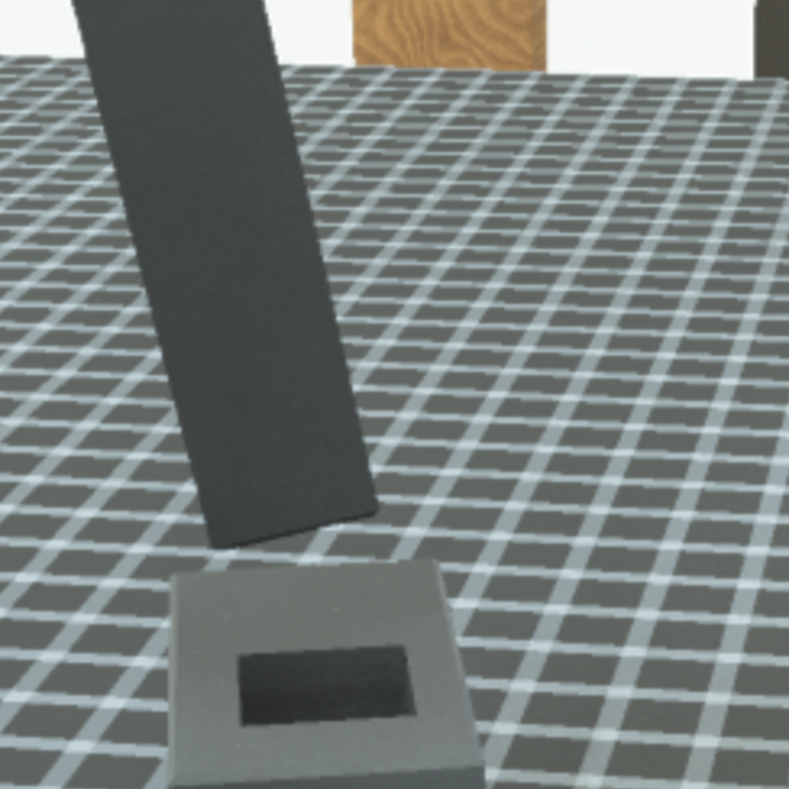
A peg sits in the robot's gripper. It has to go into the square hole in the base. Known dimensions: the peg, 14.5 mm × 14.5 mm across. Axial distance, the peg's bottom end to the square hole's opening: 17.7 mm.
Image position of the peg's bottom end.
(290, 507)

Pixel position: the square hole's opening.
(325, 684)

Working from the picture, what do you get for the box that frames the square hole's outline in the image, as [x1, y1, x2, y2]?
[237, 644, 417, 727]

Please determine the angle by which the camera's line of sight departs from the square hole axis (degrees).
65

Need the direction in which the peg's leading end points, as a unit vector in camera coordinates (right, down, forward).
[0.17, 0.89, 0.42]

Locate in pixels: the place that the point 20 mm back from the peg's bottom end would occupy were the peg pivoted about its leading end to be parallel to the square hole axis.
(278, 284)

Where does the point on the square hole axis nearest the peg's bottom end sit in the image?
(316, 501)

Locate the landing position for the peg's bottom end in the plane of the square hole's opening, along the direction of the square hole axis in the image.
(300, 691)

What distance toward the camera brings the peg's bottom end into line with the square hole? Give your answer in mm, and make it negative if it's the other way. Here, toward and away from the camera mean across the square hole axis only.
-1.3

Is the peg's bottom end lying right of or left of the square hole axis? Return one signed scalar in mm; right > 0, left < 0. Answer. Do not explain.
-2.2

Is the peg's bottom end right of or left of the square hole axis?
left

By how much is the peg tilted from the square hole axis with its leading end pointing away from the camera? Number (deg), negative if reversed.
0

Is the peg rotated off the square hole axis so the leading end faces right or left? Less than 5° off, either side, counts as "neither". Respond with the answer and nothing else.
right

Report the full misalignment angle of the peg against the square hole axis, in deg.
10
